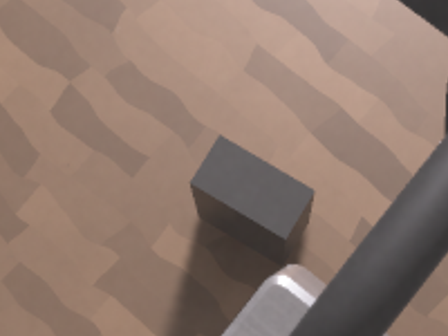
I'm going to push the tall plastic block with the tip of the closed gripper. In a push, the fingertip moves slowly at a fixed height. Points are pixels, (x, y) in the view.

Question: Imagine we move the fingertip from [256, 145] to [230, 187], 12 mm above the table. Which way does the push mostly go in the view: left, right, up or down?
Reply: down

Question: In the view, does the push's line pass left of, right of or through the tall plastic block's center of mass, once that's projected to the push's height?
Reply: Left of it

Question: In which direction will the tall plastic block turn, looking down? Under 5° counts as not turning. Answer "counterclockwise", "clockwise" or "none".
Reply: counterclockwise
